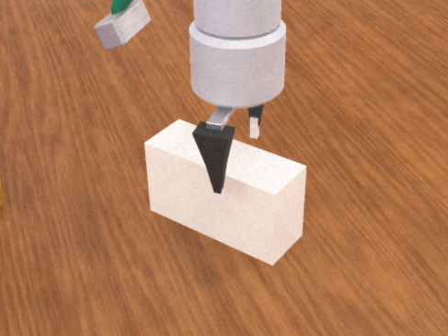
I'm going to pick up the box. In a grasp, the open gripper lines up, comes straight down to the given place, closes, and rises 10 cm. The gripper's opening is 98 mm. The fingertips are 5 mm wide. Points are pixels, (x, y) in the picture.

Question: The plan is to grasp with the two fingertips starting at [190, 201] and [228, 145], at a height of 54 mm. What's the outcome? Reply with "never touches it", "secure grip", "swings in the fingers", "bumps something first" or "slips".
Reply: secure grip
